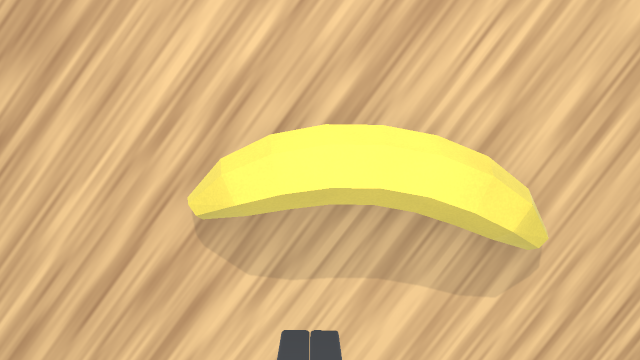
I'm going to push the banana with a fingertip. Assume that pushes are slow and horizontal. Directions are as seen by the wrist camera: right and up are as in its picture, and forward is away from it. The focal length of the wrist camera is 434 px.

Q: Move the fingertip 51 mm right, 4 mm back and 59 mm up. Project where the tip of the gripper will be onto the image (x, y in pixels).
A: [457, 172]

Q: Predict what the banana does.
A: It slides, and turns counterclockwise by about 20° (seen from above).

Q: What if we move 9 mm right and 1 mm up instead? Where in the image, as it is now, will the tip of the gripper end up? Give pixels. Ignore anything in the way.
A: [334, 337]
